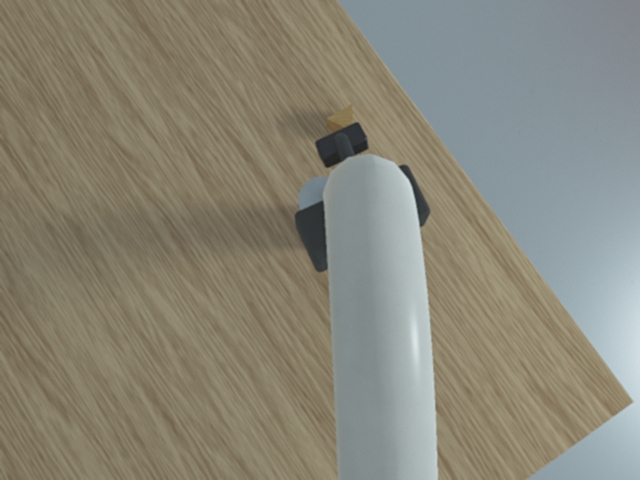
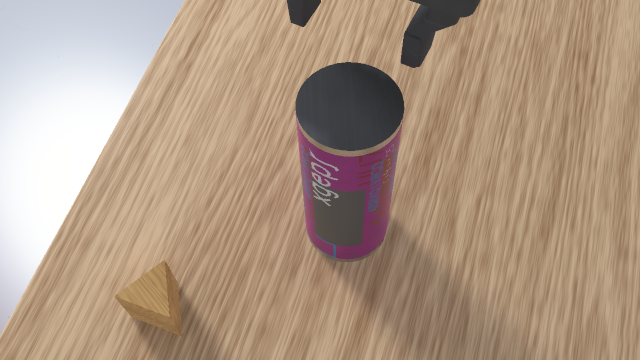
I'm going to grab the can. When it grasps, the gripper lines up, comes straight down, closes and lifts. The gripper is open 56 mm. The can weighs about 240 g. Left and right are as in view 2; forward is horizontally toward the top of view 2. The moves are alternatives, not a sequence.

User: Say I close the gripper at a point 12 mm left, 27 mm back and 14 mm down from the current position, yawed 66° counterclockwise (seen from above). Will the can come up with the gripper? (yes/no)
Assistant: no

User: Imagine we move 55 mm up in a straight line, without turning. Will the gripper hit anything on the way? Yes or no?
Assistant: No
